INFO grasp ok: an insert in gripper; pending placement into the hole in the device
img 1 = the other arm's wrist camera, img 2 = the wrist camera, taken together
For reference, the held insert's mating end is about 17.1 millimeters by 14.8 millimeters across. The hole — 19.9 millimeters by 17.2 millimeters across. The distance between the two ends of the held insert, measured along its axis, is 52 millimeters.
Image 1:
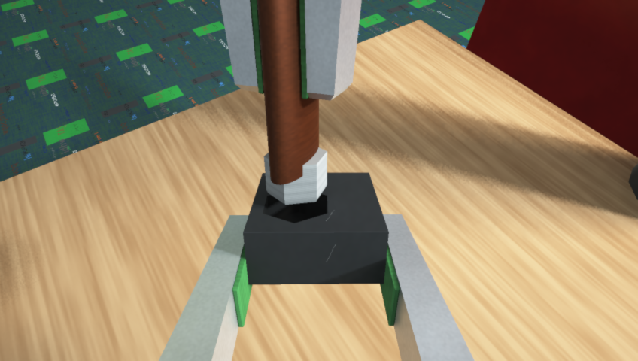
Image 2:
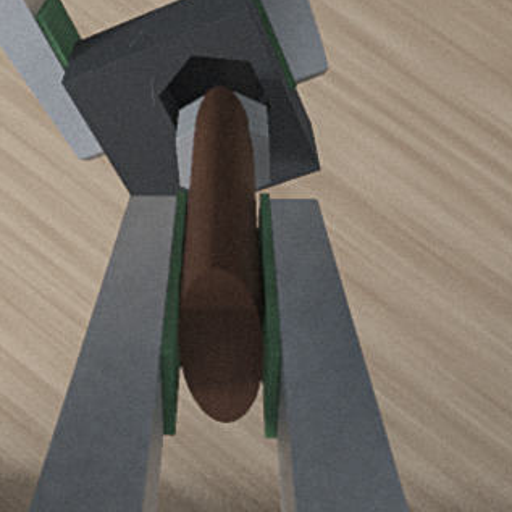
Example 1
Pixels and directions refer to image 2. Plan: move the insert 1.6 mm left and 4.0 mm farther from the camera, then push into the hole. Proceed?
Not yet. That move goes the wrong way. Swing the insert's back end 3° farther from the camera, pivoting on its leading end. Roll it 20° counterclockwise, as seen from its back end. Move the insert 1.6 mm left and 4.0 mm closer to the camera. Then push it straight in.
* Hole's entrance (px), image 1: (296, 204)
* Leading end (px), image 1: (297, 190)
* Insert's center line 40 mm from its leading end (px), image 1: (291, 40)
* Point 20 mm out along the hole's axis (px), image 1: (294, 134)
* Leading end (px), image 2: (224, 127)
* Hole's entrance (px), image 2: (214, 101)
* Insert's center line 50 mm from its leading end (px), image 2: (221, 335)
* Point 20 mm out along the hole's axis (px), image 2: (215, 168)
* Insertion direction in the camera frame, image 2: [0.02, -0.54, 0.84]
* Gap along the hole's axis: 2.1 mm
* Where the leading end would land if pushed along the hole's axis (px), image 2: (224, 121)
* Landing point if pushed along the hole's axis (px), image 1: (297, 196)

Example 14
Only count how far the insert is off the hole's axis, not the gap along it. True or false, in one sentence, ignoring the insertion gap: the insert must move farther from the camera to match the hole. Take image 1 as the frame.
False, it must not move farther from the camera.
